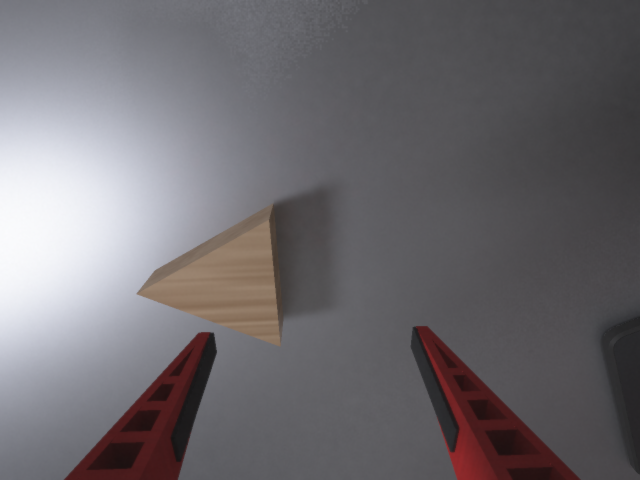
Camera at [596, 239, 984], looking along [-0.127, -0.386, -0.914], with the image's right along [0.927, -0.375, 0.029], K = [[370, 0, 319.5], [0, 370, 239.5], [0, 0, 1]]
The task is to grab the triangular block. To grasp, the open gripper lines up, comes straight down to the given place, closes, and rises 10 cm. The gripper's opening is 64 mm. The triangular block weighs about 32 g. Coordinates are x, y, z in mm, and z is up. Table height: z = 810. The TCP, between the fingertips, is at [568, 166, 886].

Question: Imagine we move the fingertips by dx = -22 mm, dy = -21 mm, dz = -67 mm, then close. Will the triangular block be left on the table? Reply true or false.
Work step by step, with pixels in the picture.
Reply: Open fingertips: [226, 301] and [349, 298]
Their height above the table: 10 mm
Way in: a finger hits the triangular block at [220, 323].
Answer: true
